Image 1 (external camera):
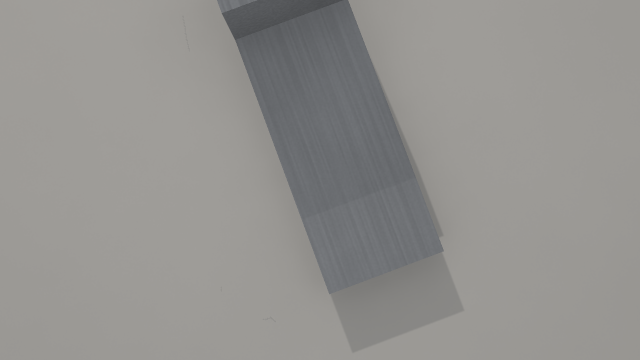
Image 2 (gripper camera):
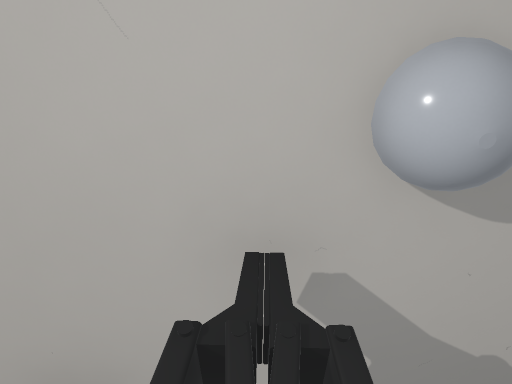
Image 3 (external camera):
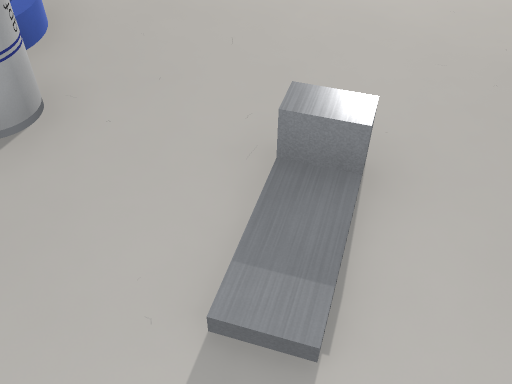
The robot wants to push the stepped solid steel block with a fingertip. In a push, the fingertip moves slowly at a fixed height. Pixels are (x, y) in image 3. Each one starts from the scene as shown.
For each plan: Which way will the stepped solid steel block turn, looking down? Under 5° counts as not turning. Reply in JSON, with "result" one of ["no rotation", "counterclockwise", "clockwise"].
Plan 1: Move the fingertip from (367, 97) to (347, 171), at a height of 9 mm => {"result": "clockwise"}
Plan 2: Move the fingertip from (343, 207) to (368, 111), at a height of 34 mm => {"result": "counterclockwise"}
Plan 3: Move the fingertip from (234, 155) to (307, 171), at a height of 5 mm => {"result": "clockwise"}
